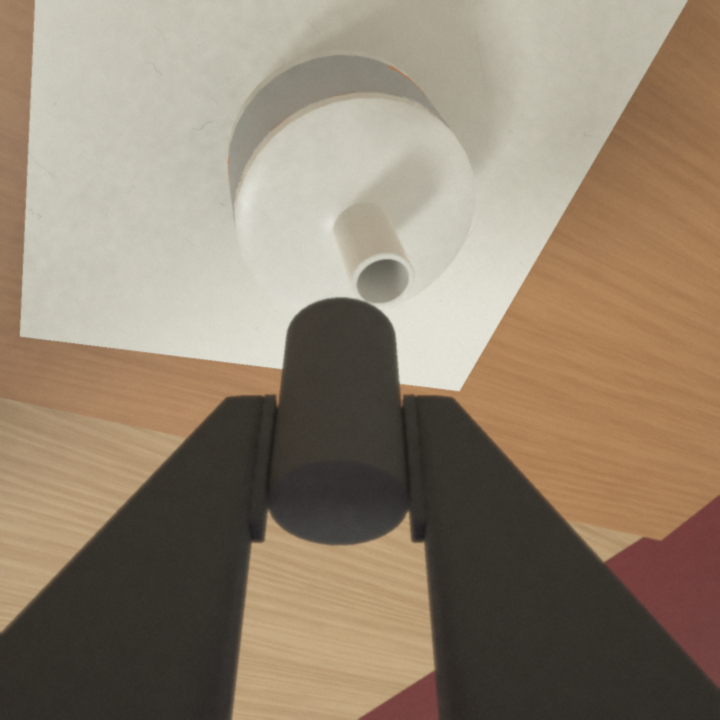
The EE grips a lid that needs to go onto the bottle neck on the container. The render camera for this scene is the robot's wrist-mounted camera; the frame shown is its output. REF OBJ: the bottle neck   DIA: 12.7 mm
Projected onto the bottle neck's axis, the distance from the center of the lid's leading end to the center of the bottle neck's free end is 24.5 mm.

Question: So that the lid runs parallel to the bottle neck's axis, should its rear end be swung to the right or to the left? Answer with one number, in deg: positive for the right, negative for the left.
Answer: 11

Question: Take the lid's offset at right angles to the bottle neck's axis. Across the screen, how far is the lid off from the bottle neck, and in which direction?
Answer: 10.1 mm to the left

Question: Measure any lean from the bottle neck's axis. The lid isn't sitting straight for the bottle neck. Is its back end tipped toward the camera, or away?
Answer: Toward

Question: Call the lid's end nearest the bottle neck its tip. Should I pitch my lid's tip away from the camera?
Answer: No.

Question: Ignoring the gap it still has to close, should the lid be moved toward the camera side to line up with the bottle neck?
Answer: No

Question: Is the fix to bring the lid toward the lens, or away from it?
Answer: Away from the lens, 10.8 mm.
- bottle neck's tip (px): (382, 281)
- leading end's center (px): (341, 340)
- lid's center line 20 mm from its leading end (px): (339, 436)
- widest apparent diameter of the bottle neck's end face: 66 px
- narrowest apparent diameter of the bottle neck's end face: 52 px
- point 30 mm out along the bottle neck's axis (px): (425, 388)
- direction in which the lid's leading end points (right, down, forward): [0.00, -0.67, 0.74]
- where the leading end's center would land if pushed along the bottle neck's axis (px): (316, 255)
